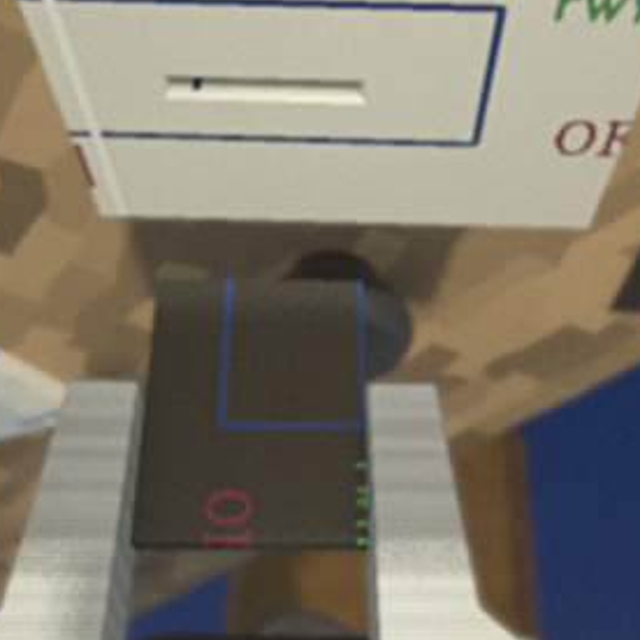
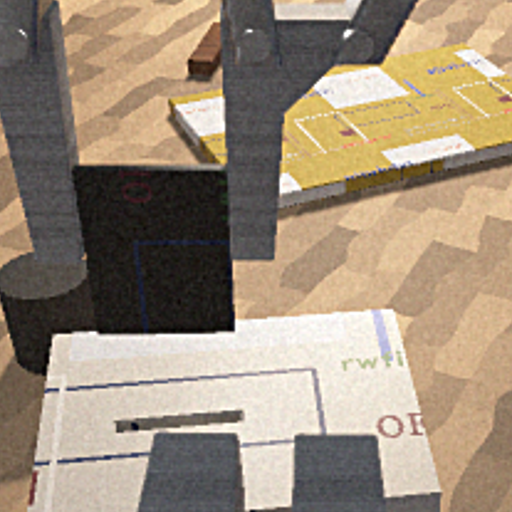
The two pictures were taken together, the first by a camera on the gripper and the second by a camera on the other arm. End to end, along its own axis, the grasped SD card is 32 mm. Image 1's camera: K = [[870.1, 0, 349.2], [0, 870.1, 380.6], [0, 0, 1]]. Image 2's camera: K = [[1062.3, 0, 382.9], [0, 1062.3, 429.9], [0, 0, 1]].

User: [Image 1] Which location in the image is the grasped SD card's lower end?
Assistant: [260, 284]

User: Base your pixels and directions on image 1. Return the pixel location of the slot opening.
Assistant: [263, 89]

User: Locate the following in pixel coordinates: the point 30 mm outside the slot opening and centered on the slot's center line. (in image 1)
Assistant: [245, 288]

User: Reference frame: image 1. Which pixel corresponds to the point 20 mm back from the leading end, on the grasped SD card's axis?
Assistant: [254, 439]

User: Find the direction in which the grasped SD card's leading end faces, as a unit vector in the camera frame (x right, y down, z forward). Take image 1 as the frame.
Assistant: [-0.02, -0.89, 0.46]

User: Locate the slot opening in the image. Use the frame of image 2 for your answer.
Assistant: [179, 421]

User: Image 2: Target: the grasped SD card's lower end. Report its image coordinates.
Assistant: [167, 331]

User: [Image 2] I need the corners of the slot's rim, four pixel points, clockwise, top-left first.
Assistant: [116, 422], [241, 411], [241, 420], [115, 430]

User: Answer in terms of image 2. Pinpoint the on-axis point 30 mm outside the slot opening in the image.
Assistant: [159, 294]

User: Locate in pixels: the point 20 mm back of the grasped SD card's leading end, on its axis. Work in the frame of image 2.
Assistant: [157, 233]

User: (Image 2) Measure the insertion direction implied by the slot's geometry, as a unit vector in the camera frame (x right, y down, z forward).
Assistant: [-0.01, 0.75, 0.66]

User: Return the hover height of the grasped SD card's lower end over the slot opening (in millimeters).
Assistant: 25.7

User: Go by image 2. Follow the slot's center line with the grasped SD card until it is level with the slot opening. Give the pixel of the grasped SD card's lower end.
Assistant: [184, 439]

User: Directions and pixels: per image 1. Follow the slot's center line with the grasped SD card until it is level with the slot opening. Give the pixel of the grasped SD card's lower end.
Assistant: [274, 121]

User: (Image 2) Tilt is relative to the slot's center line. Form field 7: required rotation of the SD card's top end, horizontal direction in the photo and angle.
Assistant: Left, 2°

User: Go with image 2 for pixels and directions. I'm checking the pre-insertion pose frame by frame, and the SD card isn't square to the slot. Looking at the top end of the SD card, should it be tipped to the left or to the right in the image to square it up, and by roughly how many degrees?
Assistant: To the left, about 2°

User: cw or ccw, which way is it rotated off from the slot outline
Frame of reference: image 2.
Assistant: cw

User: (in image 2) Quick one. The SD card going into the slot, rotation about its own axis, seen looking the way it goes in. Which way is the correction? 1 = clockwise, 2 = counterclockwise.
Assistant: 2

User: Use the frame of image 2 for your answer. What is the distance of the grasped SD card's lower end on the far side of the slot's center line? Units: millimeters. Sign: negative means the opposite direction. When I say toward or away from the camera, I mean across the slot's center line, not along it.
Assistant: -5.6

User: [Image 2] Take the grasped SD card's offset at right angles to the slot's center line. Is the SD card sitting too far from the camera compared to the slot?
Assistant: No

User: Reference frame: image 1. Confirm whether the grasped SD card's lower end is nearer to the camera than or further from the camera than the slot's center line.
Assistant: Further
